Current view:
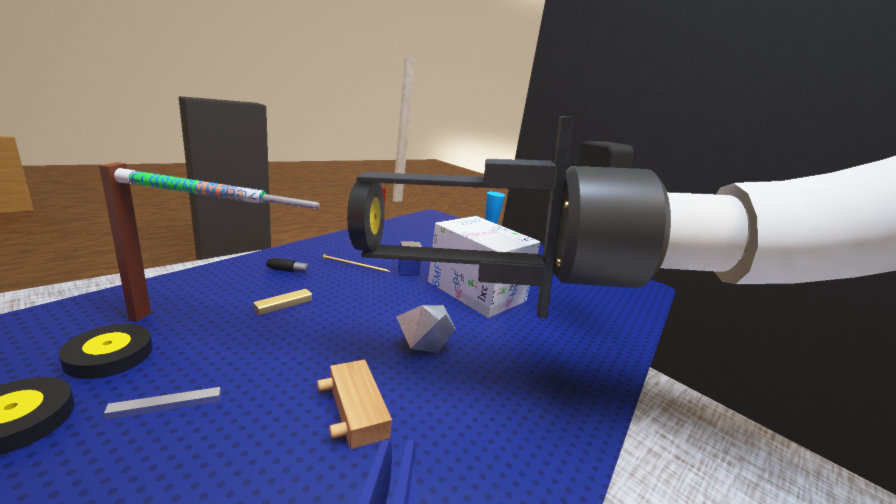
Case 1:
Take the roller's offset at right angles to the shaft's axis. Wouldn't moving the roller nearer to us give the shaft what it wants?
No

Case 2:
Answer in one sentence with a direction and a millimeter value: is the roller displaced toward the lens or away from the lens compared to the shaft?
It is displaced 6 mm toward the lens.

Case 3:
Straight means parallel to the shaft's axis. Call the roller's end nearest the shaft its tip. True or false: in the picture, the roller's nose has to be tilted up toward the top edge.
True

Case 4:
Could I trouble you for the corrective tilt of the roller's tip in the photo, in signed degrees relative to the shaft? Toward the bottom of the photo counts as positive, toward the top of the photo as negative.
-6°

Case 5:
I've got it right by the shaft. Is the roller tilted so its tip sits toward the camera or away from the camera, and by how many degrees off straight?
Tip away from the camera, 3°

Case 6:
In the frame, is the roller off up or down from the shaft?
down
